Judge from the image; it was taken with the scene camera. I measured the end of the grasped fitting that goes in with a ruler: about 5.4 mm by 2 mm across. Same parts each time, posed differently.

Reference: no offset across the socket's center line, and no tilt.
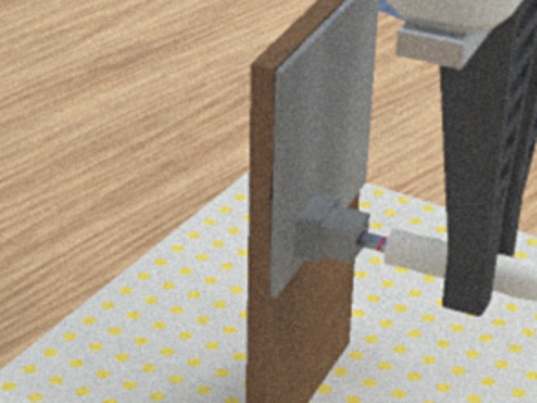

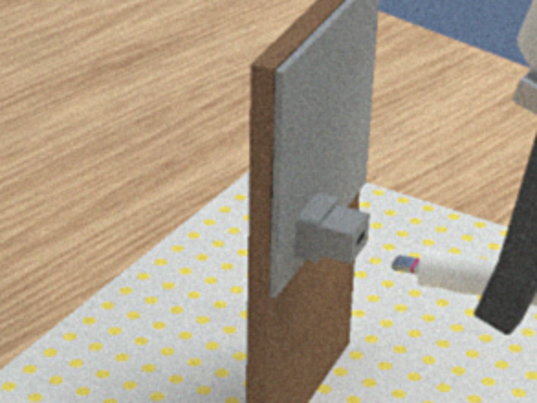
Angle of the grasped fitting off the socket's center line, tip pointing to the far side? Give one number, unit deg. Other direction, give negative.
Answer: 4
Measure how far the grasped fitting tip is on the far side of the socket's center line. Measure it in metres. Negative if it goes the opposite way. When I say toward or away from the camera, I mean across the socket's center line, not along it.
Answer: 0.003
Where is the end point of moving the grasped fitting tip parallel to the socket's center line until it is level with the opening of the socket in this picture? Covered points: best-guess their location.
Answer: [359, 253]
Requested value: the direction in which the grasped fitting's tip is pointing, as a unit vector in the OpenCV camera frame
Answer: [-0.90, -0.20, 0.39]

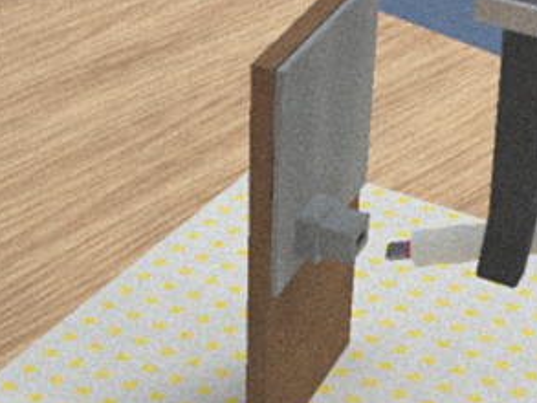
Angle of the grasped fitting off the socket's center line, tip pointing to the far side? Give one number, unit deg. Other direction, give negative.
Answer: 7
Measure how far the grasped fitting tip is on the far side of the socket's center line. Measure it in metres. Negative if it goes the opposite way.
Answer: 0.004
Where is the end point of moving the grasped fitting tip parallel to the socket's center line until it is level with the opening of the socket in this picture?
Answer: [362, 245]
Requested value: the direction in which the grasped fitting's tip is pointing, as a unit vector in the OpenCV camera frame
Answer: [-0.89, 0.06, 0.45]
